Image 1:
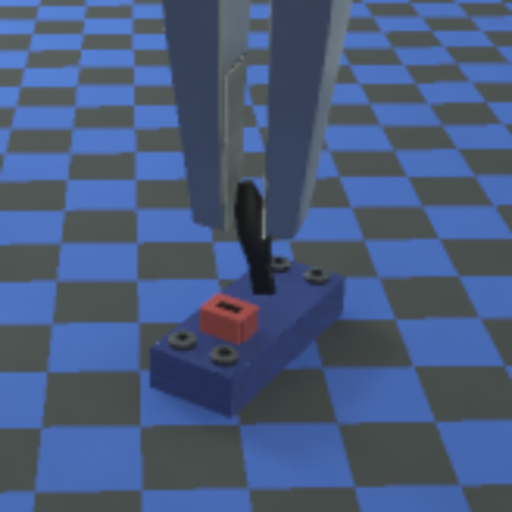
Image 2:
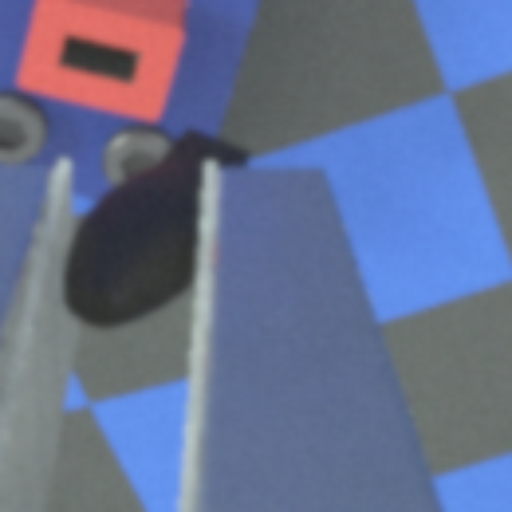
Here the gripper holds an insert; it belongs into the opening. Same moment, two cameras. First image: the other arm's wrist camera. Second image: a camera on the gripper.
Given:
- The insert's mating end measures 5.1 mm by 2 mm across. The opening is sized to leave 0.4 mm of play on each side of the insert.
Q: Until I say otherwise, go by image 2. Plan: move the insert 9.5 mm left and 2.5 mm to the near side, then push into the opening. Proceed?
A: No. Tilt the insert's back end 15 deg right and 6 deg to the far side, pivoting on its leading end. Then make that move, and slide it straight in.
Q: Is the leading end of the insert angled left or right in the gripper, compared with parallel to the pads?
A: Right
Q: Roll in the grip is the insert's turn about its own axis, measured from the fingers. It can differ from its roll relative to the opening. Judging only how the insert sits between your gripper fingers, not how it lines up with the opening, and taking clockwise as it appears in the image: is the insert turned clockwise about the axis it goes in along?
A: Yes
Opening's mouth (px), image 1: (229, 307)
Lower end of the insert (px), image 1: (264, 293)
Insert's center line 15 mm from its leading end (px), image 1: (254, 230)
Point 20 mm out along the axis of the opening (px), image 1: (232, 231)
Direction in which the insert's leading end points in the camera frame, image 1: [0.18, 0.94, 0.29]
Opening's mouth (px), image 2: (99, 59)
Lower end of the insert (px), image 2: (216, 150)
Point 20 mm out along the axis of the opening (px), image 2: (70, 194)
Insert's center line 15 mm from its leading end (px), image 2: (153, 232)
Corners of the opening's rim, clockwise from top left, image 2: (66, 35), (140, 53), (132, 83), (58, 65)
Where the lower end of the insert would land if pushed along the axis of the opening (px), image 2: (218, 102)
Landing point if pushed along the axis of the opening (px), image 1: (263, 321)
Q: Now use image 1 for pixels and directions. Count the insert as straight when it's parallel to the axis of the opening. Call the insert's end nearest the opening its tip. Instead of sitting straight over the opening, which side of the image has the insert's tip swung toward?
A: Right
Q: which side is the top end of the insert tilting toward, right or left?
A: left
